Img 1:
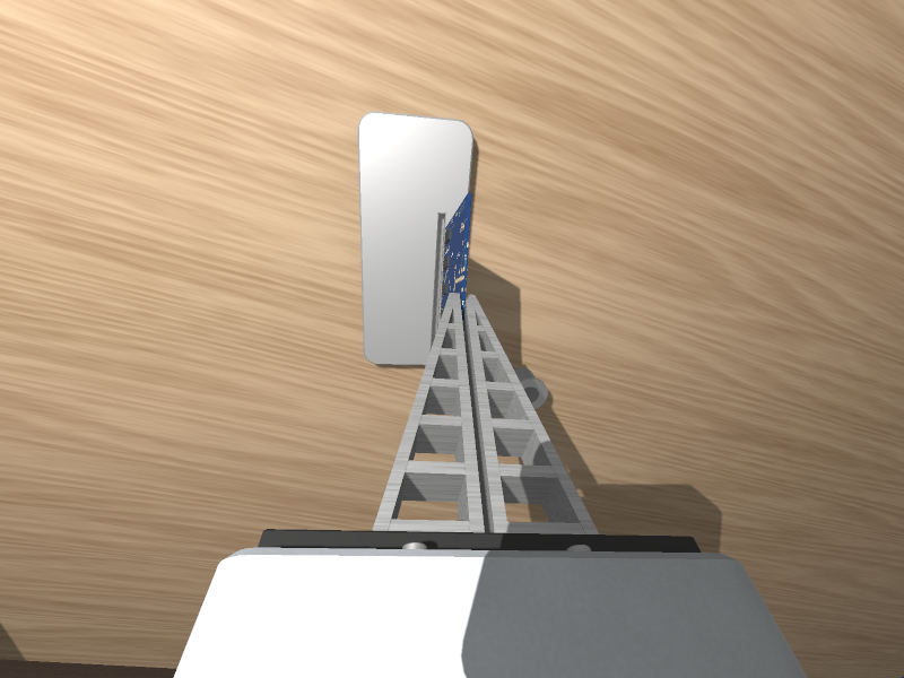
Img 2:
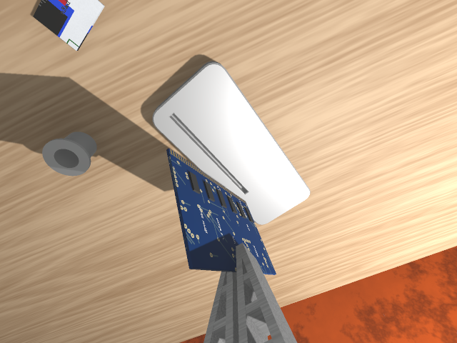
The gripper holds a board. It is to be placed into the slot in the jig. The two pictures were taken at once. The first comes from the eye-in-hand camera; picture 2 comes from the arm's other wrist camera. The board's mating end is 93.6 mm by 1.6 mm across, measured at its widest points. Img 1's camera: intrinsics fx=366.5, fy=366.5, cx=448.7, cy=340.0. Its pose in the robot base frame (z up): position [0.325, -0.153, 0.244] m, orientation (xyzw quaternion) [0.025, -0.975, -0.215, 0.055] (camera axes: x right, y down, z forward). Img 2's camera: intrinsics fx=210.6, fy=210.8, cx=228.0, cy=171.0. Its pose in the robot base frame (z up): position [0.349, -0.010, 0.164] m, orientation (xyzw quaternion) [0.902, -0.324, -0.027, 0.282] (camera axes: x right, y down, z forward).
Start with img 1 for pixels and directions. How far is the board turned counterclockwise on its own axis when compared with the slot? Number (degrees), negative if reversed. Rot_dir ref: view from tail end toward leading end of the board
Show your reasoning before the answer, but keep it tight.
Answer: Across its leading end, its midline runs from [437, 385] to [446, 233]
Matched to the slot, that would run from [440, 386] to [443, 232]
So it's rolled about 2° clockwise
Answer: -2
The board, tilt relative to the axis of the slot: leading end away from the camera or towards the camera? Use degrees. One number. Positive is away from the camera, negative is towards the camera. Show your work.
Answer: Leading end at [441, 310]
50 mm back along its center line: [458, 307]
If it were straight, that would be at [450, 348]
The difference has a component of 34.6 px towards the camera
At about 2.02 px/mm, that's 34.6 / 2.02 = 17.1 mm
Its tail end leans asin(17.1 / 50) = 20° that way, so its leading end points away from the camera
Answer: 20
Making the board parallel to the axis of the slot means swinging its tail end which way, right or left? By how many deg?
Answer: left, 9°
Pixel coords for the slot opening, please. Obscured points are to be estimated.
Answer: [437, 290]
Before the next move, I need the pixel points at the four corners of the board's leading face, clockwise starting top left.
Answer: [444, 232], [447, 233], [439, 386], [436, 385]
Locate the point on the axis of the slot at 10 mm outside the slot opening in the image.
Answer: [438, 294]
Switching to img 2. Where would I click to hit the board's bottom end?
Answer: [215, 181]
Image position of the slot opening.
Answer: [213, 159]
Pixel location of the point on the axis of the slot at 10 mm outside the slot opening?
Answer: [214, 165]
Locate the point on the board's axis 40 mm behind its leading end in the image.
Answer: [234, 235]
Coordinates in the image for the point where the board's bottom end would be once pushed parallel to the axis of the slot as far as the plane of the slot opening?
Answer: [212, 158]
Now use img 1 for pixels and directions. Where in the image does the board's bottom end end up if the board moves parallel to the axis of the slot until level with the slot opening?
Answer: [437, 292]
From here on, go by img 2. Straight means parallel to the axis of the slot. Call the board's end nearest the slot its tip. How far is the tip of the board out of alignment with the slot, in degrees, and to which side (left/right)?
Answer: 9 degrees, left
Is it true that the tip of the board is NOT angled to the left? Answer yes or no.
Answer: no
